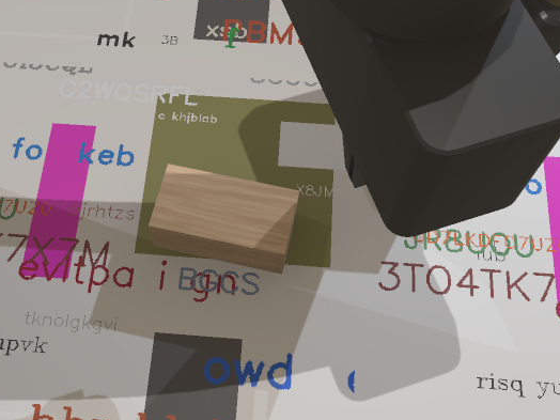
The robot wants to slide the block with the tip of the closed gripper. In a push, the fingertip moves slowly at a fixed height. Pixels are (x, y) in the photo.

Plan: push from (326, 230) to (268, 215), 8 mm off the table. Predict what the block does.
It slides, and turns counterclockwise by about 15° (seen from above).
